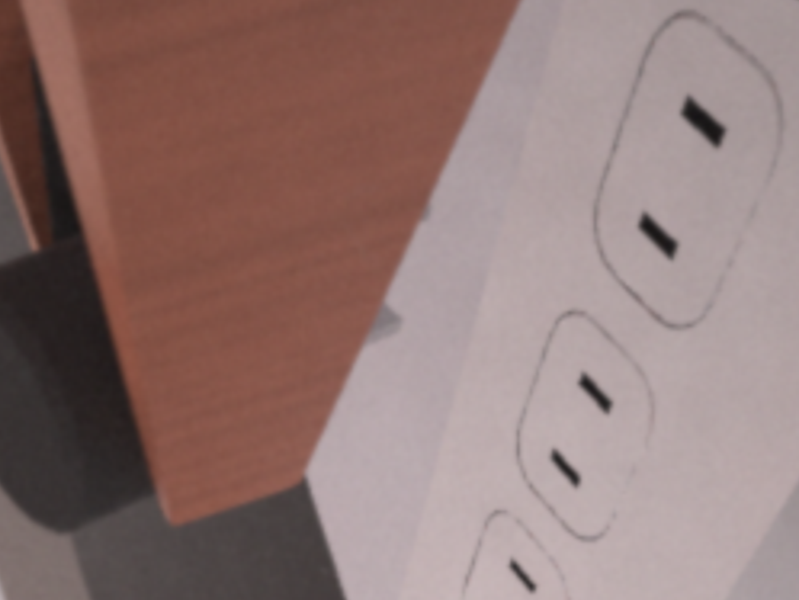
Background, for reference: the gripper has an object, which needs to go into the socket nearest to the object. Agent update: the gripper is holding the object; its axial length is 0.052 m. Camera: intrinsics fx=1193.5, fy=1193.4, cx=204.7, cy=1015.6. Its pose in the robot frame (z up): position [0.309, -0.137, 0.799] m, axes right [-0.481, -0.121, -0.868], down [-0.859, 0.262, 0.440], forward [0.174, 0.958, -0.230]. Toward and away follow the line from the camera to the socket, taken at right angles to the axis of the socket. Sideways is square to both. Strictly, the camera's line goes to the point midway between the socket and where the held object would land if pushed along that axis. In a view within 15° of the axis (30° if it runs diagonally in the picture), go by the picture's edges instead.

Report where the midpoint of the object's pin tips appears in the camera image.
(399, 254)
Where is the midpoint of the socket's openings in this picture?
(679, 181)
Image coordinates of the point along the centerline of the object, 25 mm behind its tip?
(220, 327)
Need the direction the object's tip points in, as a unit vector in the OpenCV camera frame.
[0.80, -0.51, 0.31]
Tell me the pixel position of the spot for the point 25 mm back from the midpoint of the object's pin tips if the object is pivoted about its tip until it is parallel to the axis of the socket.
(204, 322)
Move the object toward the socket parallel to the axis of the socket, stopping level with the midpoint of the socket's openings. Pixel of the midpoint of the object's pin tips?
(648, 166)
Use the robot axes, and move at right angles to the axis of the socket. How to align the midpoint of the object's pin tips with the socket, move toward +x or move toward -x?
-x
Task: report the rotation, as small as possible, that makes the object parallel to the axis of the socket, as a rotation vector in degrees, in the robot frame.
[-4, 6, 0]
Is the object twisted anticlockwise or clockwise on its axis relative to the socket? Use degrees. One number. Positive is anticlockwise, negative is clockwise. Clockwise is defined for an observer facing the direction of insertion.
0
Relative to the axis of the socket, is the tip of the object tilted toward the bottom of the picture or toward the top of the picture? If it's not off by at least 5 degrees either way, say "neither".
neither
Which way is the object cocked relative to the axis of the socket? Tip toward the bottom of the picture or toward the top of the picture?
up
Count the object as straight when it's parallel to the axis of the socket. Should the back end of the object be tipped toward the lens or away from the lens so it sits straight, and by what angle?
Away from the lens, 7°
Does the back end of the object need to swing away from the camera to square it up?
Yes
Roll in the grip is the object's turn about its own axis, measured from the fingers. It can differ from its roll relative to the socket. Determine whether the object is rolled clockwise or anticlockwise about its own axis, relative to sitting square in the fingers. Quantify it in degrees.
1 degree anticlockwise
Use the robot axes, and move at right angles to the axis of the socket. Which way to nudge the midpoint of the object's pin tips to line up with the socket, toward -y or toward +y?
-y
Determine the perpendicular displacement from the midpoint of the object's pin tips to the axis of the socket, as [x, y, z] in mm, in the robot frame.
[-4.9, -2.0, 0.0]
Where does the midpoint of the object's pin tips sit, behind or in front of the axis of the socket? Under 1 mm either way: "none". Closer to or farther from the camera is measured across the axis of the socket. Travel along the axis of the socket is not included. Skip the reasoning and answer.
behind
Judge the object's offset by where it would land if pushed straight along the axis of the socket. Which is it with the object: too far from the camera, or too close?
Too far from the camera, 4.6 mm.
